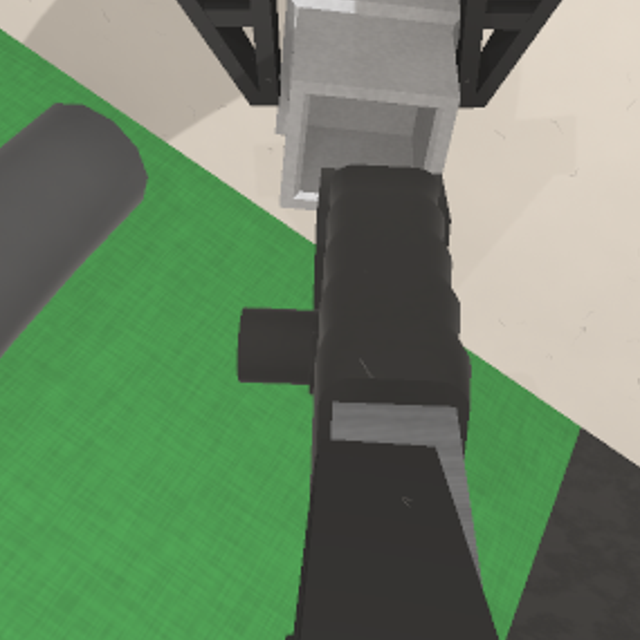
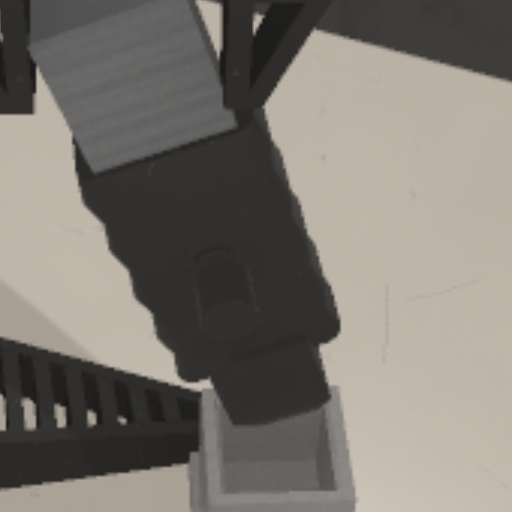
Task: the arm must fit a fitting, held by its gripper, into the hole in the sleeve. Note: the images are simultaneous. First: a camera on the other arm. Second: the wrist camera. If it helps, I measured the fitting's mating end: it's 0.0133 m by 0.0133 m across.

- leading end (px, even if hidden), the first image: (377, 207)
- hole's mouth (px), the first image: (365, 155)
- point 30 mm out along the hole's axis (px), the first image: (366, 339)
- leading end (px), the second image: (283, 394)
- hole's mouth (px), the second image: (276, 442)
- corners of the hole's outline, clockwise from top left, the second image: (218, 401), (323, 398), (336, 485), (225, 489)
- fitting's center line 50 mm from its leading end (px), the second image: (168, 141)
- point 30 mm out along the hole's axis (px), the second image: (290, 297)
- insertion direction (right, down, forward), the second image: [-0.01, 0.69, 0.72]
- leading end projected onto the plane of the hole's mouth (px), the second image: (279, 433)
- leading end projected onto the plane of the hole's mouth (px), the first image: (376, 160)

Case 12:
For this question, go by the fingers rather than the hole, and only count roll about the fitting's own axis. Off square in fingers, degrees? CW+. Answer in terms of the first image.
-5°

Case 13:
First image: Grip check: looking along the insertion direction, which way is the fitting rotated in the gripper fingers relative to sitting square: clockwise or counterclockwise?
Counterclockwise

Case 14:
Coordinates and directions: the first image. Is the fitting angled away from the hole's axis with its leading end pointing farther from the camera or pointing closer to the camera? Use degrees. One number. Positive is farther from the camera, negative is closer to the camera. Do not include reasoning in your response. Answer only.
19

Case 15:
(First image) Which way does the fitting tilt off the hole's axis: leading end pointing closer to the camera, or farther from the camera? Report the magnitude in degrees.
farther, 19°

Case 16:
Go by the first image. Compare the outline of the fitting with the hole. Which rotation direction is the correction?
Clockwise

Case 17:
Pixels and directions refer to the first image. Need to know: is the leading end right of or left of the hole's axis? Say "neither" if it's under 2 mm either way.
neither

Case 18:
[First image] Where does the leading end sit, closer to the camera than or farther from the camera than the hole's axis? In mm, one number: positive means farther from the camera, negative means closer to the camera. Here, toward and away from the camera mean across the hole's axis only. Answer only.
1

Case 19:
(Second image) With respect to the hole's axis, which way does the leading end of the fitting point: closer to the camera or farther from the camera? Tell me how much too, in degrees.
farther, 6°
